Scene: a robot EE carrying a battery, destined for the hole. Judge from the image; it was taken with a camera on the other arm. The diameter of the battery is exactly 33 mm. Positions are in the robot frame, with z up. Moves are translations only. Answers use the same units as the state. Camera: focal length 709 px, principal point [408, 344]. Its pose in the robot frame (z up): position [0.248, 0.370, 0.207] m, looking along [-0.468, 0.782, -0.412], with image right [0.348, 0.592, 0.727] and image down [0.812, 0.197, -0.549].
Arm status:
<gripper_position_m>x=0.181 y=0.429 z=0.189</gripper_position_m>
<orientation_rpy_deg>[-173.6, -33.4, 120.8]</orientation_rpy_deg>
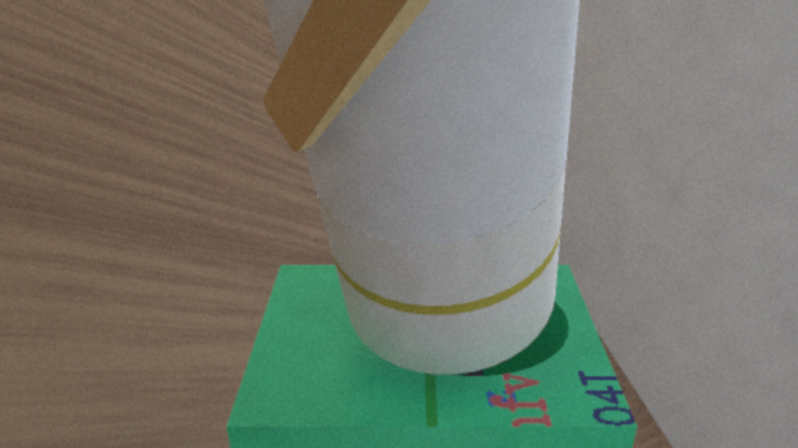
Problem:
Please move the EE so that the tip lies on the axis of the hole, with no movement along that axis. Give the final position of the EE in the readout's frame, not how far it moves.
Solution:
x=0.178 y=0.434 z=0.191
